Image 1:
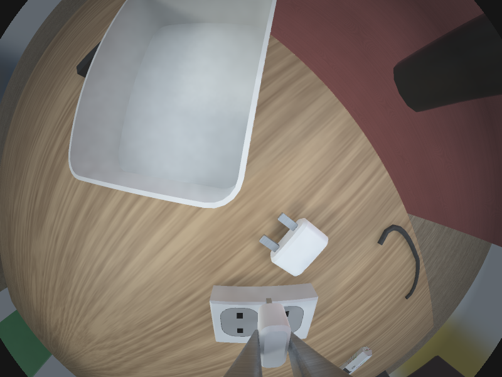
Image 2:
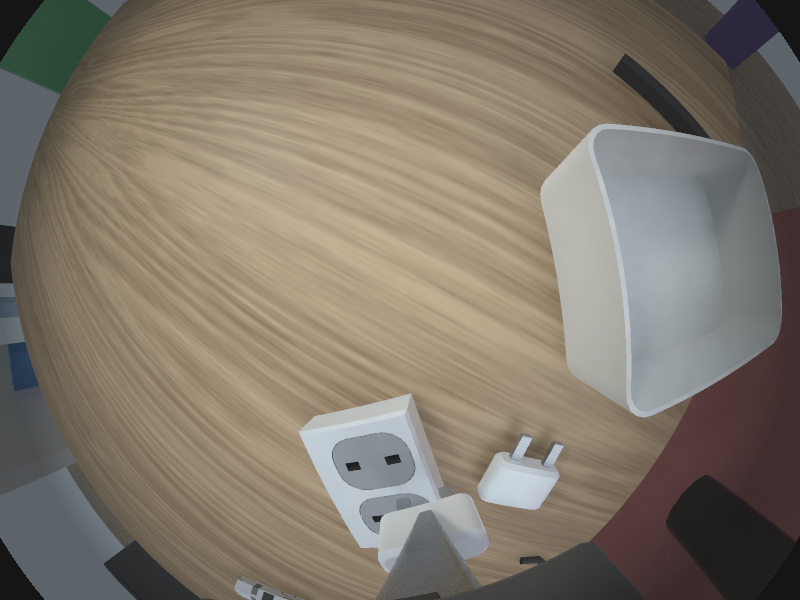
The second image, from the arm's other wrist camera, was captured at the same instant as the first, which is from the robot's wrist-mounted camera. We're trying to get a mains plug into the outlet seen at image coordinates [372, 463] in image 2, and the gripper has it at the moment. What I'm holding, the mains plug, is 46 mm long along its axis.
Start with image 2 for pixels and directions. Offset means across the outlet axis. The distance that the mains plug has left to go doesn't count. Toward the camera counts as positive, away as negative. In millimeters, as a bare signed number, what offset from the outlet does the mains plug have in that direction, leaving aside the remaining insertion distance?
-10.0
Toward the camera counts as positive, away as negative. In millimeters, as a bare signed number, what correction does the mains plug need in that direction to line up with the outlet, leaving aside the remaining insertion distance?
10.0
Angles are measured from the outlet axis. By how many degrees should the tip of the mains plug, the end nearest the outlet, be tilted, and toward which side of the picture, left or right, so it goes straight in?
7.2° to the right
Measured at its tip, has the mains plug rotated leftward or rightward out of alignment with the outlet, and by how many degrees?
Leftward, 7.2°
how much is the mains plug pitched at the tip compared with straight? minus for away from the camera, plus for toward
-4.8°
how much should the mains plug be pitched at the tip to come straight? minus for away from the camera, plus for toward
+4.8°
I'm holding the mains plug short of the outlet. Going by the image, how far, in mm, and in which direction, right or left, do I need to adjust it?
29.3 mm, left
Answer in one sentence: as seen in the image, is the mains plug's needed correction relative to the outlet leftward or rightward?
Its needed correction is leftward.
